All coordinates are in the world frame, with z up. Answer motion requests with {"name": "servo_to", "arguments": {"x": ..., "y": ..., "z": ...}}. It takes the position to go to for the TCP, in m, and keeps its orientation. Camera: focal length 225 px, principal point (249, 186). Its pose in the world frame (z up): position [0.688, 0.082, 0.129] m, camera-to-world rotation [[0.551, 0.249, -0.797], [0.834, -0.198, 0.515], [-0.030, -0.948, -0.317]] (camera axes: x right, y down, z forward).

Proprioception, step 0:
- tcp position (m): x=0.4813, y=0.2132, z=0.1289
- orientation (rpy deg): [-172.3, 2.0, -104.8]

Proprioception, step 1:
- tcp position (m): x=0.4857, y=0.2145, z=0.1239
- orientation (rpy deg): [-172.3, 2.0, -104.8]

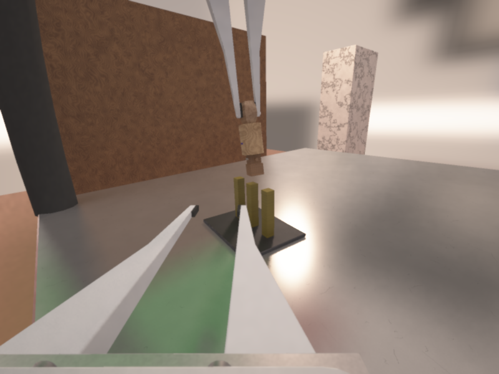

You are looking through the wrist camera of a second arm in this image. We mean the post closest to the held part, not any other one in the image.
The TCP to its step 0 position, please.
{"name": "servo_to", "arguments": {"x": 0.4813, "y": 0.2132, "z": 0.1289}}
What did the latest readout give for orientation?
[-172.3, 2.0, -104.8]
